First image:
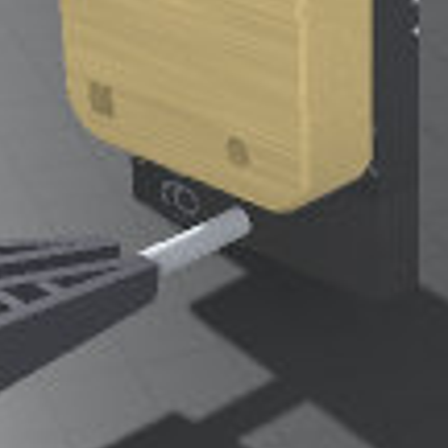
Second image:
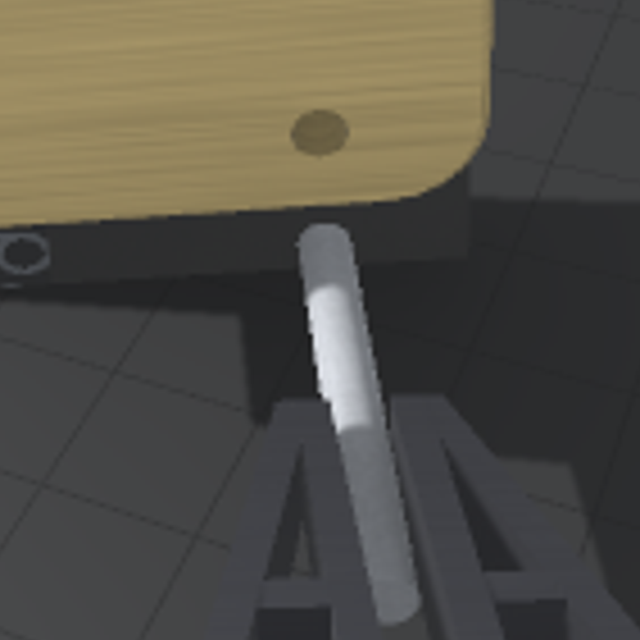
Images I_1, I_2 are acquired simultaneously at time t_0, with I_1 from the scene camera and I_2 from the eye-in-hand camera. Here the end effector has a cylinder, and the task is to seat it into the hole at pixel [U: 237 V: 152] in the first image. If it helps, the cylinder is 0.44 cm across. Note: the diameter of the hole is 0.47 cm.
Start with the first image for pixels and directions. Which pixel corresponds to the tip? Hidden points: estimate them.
(239, 221)
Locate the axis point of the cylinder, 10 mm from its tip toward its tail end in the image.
(191, 244)
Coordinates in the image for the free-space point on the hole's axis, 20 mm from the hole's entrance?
(138, 199)
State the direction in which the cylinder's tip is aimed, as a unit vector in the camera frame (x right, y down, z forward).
[0.74, -0.39, 0.55]
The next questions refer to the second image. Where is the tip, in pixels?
(324, 243)
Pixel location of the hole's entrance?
(320, 133)
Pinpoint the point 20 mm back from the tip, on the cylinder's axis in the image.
(355, 419)
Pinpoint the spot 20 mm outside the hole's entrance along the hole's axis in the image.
(351, 302)
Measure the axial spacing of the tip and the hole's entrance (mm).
0.1
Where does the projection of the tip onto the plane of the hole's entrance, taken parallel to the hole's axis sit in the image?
(323, 242)
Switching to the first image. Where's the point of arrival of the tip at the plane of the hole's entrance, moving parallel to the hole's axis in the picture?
(240, 220)
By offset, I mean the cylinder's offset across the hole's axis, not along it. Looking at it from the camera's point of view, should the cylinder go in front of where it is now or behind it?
front
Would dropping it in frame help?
No
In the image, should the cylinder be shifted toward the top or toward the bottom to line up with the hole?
Toward the top
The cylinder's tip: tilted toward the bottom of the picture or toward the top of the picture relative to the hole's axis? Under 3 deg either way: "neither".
neither
